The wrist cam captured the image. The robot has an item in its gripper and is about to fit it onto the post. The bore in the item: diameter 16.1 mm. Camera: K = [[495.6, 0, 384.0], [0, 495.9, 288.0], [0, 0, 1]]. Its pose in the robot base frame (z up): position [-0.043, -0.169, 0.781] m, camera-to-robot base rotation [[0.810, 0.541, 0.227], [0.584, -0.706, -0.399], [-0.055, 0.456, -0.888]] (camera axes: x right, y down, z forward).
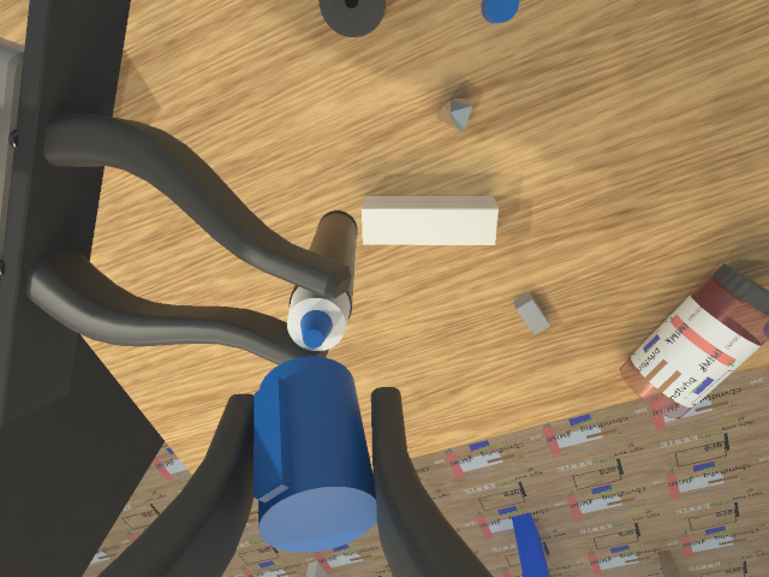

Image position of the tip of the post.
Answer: (313, 339)
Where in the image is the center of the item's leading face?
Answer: (307, 389)
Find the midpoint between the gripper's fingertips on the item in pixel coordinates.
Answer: (318, 416)
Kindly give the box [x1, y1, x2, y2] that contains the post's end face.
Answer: [302, 329, 323, 348]
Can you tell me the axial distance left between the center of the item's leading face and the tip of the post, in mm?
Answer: 12 mm
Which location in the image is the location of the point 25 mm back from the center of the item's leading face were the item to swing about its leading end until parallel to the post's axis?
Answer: (290, 474)
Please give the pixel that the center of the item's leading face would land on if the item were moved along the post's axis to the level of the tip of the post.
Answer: (313, 360)
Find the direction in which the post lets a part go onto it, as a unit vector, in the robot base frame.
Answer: [0.00, -0.16, -0.99]
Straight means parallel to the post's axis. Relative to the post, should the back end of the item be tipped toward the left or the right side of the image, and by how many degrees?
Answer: Toward the left side, 13 degrees
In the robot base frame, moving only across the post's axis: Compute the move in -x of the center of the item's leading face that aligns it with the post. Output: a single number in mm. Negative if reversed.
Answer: 3
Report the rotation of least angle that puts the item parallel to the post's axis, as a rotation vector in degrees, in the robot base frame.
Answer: [-8, -17, 3]
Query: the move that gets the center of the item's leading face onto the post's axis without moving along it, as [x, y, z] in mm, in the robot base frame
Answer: [-3.0, 4.5, -0.7]
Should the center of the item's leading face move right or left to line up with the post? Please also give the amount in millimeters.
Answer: Left, 1 mm
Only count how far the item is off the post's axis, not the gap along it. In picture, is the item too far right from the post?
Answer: Yes
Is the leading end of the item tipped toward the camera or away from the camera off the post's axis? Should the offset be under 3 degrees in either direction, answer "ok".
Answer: Toward
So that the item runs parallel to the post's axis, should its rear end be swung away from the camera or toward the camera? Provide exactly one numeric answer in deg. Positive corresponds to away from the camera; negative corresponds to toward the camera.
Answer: -15
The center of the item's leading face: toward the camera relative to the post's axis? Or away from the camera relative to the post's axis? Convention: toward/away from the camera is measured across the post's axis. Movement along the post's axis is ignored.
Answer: Away
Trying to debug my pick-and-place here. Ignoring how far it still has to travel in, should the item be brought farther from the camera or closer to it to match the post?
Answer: Closer
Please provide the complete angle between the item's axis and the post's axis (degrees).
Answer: 20 degrees
